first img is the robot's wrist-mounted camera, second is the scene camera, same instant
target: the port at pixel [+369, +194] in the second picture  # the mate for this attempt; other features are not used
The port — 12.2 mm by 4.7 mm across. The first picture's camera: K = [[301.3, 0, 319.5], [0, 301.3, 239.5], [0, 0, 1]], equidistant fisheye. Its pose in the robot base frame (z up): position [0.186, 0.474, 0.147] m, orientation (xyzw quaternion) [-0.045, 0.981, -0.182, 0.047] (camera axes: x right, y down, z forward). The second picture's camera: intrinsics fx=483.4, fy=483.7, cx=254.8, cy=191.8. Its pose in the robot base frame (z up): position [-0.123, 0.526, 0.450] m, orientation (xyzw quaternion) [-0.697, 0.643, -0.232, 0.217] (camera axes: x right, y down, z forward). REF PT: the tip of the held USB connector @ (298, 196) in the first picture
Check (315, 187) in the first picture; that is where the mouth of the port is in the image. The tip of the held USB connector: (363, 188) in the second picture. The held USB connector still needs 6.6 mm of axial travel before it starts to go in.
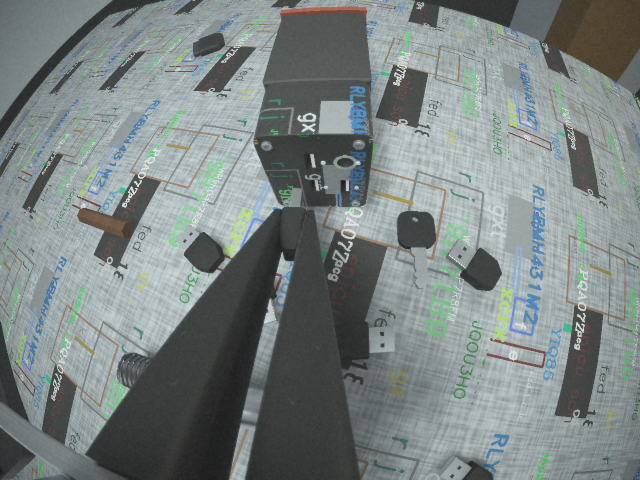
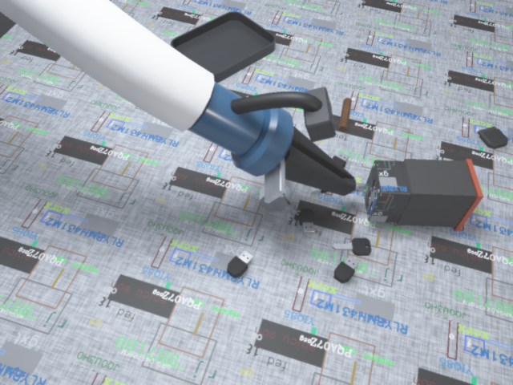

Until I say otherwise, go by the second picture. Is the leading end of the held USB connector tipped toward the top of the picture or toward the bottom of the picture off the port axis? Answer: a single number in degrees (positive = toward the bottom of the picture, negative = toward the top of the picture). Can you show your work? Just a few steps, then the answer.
Leading end at (363, 188)
10 mm back along its center line: (354, 186)
If it were straight, that would be at (354, 187)
The difference has a component of 0.9 px toward the top of the picture
At about 0.9 px/mm, that's 0.9 / 0.9 = 1.0 mm
Its back end leans asin(1.0 / 10) = 6° that way, so its leading end points toward the bottom of the picture
=> +6

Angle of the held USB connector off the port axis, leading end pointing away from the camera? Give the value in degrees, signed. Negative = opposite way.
+7

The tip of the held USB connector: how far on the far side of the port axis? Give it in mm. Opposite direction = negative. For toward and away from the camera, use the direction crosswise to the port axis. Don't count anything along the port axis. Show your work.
The second picture: leading end at (363, 188), port at (369, 194)
The first picture: leading end at (298, 196), port at (315, 187)
Let g be the gap along the axis, d the offset away from the second picture's camera, and s the offset downward in the second picture
s ≈ -7.2 mm
In the second picture it looks 6.9 mm out along the axis: 0.97 g + 0.26 d = 6.9
In the first picture it looks -7.2 mm across the axis (right is positive): -0.51 d + 0.86 s = -7.2
Solving: g = 6.6 mm, d = 2.0 mm
=> +2.0

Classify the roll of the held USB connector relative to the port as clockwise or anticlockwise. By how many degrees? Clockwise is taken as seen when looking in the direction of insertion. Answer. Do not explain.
clockwise, 3°
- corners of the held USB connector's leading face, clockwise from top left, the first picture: (292, 187), (302, 187), (304, 204), (294, 204)
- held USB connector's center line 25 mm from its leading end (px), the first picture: (292, 244)
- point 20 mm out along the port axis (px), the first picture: (312, 226)
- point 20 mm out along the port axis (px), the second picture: (351, 194)
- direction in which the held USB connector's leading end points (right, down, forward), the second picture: [0.98, 0.13, 0.16]
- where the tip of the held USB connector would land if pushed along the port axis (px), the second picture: (369, 188)
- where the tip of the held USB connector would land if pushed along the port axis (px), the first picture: (299, 183)
